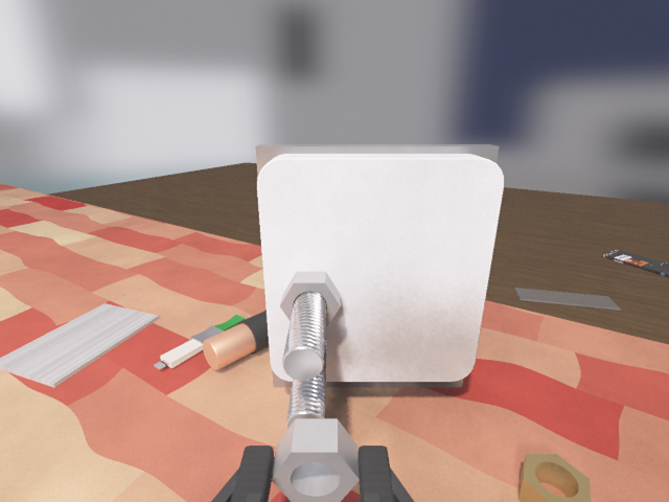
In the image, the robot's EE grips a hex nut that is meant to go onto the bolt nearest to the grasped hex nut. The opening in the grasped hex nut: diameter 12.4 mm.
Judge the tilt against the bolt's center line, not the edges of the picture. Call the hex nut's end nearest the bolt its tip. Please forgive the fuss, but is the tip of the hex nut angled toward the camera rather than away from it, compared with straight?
Yes
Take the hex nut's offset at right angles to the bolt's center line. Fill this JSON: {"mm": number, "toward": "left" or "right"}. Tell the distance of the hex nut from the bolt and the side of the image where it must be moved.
{"mm": 3.7, "toward": "left"}
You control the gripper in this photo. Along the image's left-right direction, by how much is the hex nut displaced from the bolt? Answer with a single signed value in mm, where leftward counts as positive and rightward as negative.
-3.7 mm
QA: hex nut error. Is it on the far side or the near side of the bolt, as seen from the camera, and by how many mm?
Near side, 4.3 mm
